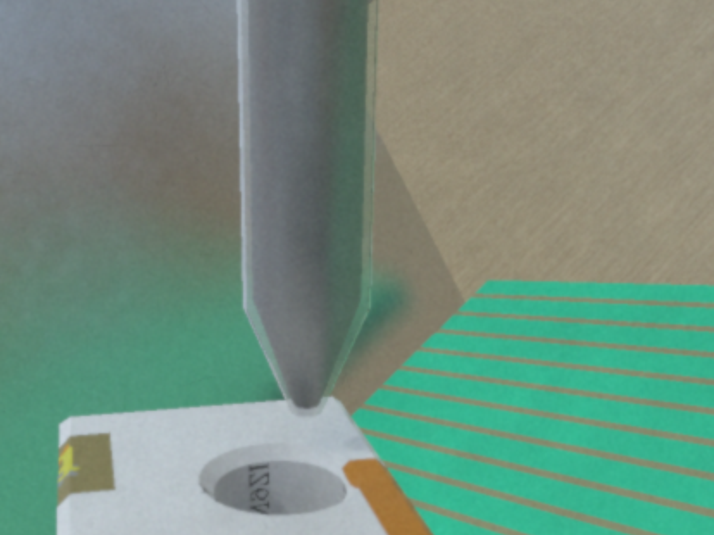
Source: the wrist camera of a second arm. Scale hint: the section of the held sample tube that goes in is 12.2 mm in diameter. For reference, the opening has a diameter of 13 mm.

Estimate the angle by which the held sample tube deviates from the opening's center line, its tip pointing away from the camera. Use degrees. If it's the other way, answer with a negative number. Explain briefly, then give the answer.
If it were straight, the held sample tube would be seen about 68° from end-on
It's seen about 68° from end-on
Its rear end leans 68 - 68 = 0°
So: 0
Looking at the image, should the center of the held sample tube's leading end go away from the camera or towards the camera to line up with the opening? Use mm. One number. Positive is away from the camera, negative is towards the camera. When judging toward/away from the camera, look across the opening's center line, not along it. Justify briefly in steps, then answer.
Tip at (306, 411), opening at (279, 476)
Gap along the axis ≈ 5.0 mm
Pushed straight in, it lands at (306, 456)
Its miss has a component of 19.4 px away from the camera
Scale that way ≈ 4.34 px/mm
Offset = 19.4 / 4.34 = 4.5 mm
So: -4.5
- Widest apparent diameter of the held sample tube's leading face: 30 px
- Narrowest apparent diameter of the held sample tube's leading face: 11 px
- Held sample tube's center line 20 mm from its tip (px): (307, 211)
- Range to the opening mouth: 9.6 cm
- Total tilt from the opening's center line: 0 degrees
